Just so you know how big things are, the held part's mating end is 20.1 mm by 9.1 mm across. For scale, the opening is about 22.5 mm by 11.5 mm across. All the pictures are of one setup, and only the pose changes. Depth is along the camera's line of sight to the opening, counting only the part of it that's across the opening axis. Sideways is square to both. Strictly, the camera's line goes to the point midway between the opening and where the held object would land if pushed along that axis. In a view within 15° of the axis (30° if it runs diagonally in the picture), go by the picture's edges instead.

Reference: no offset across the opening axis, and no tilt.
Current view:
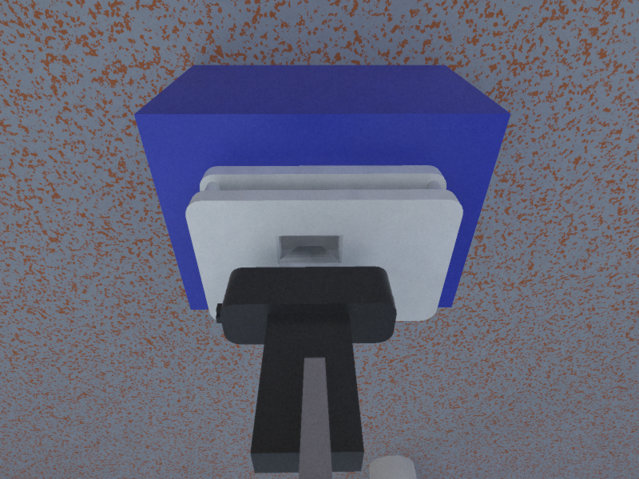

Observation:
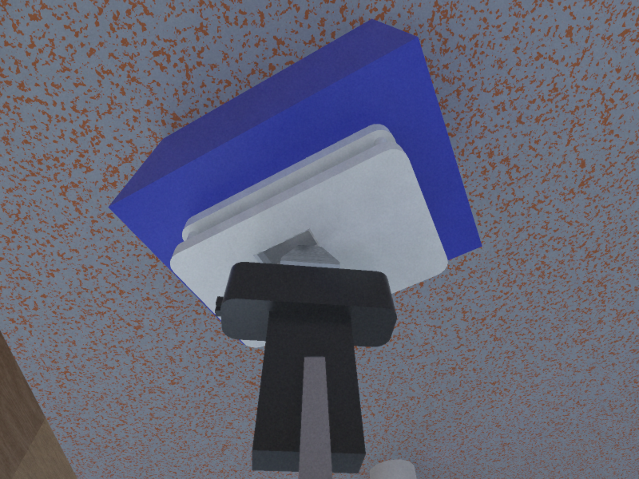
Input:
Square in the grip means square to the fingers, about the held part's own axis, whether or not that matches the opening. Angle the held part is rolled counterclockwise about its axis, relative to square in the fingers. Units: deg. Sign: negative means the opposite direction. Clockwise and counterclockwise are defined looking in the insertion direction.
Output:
-5.9
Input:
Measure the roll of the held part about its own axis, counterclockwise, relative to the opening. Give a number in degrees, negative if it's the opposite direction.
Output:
-32.8
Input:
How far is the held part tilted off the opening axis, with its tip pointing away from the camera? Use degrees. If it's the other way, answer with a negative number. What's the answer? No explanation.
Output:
-1.9
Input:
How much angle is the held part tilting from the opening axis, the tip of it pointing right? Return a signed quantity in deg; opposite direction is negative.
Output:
3.3
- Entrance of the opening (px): [289, 254]
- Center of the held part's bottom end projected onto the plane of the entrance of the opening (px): [309, 244]

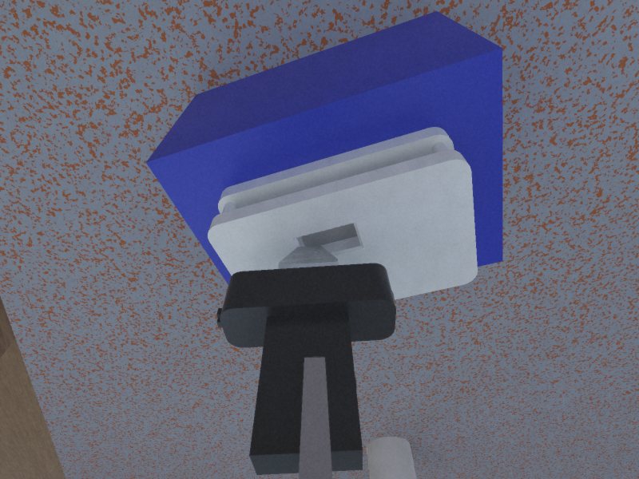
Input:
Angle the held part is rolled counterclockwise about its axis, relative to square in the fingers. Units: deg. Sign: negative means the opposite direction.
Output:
4.1
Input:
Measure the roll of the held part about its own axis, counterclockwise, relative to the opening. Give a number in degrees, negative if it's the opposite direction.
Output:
-13.5
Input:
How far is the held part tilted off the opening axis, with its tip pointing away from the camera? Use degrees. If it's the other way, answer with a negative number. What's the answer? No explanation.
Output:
2.6
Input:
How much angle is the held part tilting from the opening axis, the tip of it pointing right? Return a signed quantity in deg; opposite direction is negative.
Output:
0.1
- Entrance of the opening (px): [329, 243]
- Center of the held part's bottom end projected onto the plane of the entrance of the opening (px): [309, 242]

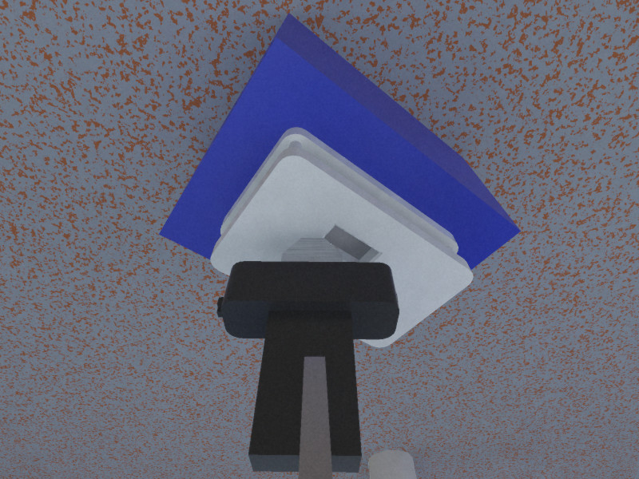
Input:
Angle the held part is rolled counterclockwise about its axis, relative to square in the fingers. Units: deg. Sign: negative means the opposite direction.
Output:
0.0
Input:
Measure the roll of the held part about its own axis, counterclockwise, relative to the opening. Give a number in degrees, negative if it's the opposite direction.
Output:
36.4
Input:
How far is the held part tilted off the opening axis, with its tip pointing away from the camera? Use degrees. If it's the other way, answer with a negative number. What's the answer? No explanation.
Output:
-3.4
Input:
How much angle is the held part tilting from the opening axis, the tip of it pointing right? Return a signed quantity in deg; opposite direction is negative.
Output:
1.7
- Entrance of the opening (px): [348, 250]
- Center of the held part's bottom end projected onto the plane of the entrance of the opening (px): [312, 231]

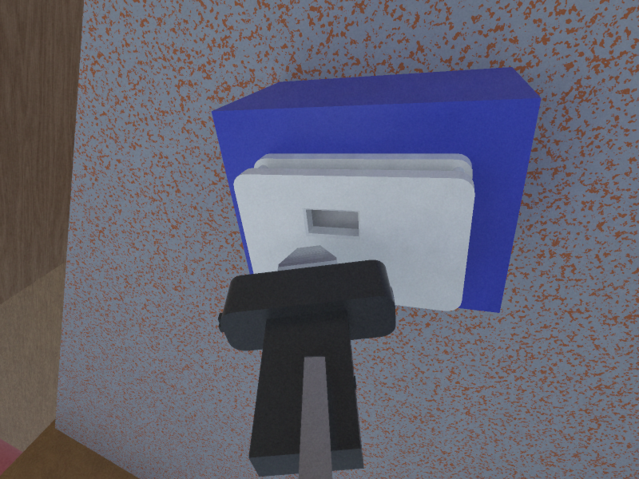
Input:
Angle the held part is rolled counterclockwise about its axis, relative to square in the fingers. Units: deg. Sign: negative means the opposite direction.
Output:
8.3
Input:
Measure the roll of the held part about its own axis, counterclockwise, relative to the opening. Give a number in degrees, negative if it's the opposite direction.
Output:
1.7
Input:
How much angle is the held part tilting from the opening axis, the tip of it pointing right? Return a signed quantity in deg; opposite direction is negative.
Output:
-18.1
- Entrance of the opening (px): [331, 224]
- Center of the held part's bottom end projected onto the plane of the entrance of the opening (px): [325, 223]
